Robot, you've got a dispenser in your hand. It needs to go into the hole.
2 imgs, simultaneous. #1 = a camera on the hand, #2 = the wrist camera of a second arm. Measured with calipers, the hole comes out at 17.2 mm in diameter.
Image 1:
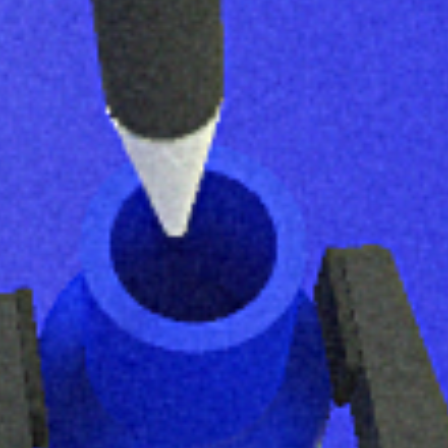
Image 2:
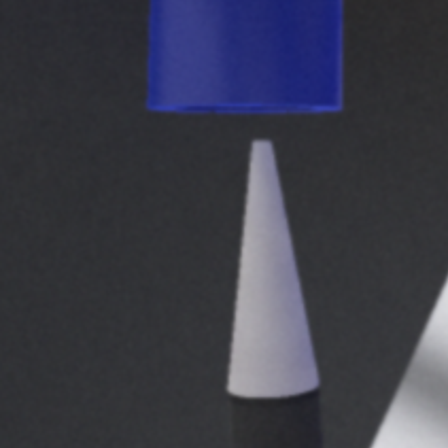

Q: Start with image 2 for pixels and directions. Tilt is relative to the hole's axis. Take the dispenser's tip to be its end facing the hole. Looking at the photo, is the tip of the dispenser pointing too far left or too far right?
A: It's pointing too far left.

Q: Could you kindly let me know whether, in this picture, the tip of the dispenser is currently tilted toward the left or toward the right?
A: The tip is tilted toward the left.

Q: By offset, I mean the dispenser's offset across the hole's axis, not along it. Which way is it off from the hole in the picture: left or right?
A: Right

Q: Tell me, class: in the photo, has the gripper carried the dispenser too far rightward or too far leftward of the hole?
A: It has carried it too far rightward.

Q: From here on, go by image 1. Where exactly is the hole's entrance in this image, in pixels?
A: (193, 244)

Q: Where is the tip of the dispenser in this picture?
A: (174, 227)

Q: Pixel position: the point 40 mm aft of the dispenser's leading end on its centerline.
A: (158, 21)

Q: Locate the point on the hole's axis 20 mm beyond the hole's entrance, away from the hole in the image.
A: (200, 154)

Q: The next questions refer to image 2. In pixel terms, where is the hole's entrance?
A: (245, 108)

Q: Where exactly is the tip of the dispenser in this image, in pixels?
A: (261, 141)

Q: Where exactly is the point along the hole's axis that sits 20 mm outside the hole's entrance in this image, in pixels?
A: (243, 281)

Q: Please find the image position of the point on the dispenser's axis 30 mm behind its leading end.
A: (274, 404)

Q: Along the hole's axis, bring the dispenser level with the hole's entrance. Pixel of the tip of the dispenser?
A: (262, 108)

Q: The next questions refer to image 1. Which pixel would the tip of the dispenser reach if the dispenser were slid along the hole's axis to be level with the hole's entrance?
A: (174, 243)

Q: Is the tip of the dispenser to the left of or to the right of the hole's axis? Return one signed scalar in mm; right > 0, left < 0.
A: -2

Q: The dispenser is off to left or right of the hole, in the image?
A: Left
